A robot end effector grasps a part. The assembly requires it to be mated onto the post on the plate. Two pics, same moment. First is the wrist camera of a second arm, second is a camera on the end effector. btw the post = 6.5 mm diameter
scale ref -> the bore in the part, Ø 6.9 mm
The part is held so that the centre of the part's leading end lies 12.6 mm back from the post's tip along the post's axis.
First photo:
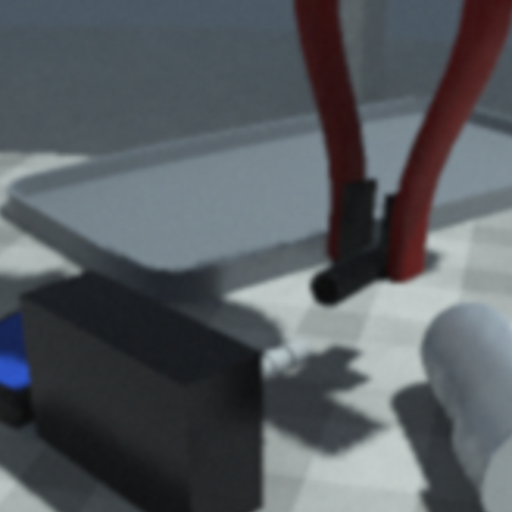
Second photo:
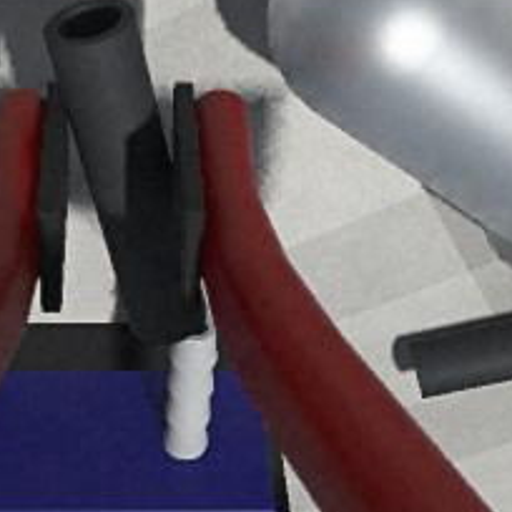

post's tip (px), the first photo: (303, 349)
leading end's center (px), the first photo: (325, 289)
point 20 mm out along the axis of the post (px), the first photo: (358, 324)
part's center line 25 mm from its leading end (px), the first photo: (370, 264)
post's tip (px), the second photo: (196, 326)
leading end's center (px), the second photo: (169, 318)
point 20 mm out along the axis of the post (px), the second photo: (206, 216)
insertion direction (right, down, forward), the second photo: [-0.03, 0.76, 0.65]
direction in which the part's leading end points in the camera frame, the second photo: [0.22, 0.79, 0.58]
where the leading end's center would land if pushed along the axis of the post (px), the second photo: (163, 386)
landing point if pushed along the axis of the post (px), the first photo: (289, 304)
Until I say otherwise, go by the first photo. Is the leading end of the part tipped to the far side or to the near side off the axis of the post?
near side
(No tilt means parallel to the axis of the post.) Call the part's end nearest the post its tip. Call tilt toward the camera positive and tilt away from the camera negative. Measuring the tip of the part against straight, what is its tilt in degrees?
+14°
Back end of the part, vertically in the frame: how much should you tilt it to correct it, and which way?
4°, down
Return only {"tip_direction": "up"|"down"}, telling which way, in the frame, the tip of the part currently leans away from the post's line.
{"tip_direction": "down"}
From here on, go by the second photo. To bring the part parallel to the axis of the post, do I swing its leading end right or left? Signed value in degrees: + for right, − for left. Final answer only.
-14
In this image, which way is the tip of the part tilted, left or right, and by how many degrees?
Right, 14 degrees
